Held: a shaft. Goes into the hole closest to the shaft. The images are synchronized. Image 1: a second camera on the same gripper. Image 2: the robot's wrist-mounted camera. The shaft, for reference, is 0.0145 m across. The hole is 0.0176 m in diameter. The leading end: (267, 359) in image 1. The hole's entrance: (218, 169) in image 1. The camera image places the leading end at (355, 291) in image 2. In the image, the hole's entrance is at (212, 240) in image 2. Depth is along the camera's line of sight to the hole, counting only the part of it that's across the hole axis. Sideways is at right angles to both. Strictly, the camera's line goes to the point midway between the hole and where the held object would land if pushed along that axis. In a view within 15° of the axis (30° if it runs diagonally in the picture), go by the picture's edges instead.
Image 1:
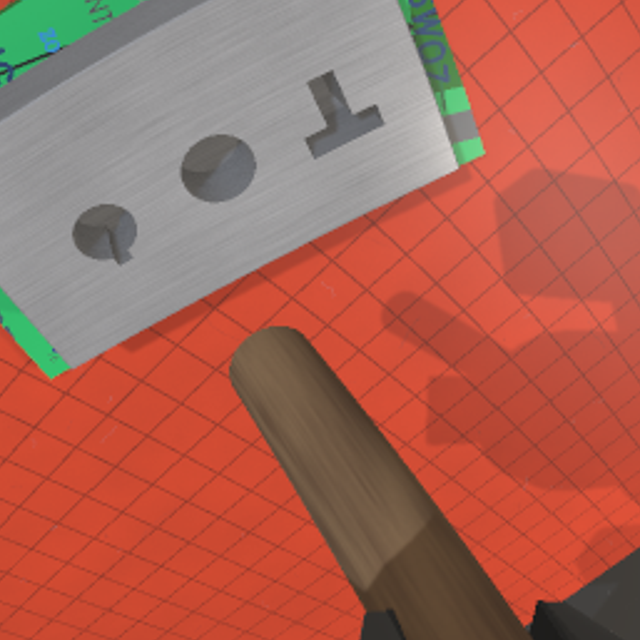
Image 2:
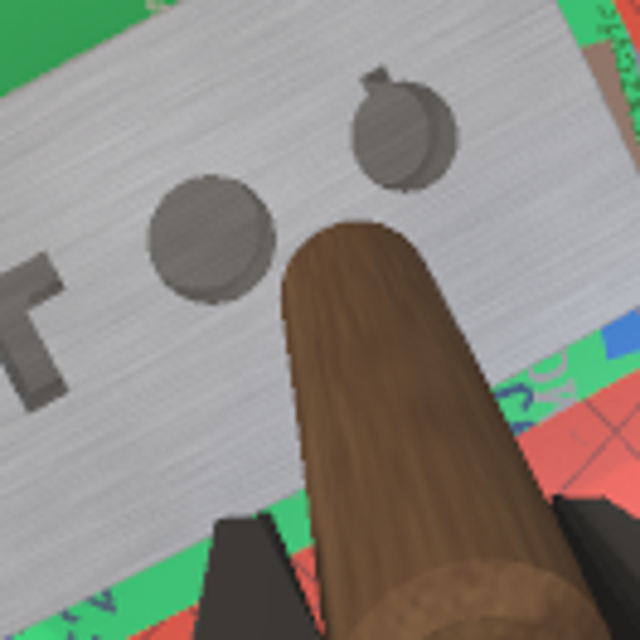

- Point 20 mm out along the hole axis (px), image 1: (239, 208)
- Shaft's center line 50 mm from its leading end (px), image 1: (408, 566)
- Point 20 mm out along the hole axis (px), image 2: (227, 254)
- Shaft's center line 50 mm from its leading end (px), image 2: (415, 482)
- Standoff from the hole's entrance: 69.4 mm
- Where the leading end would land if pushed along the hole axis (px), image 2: (264, 229)
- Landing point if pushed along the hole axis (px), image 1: (187, 176)
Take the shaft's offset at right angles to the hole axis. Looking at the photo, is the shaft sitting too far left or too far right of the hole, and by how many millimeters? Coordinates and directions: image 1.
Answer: Too far left, 7.1 mm
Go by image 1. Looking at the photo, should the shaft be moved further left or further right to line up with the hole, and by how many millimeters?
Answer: Further right, 7.1 mm
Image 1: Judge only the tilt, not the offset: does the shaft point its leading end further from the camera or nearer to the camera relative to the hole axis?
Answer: Further
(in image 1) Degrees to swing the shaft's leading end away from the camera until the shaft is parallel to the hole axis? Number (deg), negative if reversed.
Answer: -4.7
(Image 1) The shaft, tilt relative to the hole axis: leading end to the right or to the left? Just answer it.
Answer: Left
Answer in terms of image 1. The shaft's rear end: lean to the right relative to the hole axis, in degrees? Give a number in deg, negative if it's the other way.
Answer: +7.9
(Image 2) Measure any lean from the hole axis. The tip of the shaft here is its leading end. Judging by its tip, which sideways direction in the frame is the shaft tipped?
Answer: Right
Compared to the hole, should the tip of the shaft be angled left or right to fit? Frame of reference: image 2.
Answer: Left.
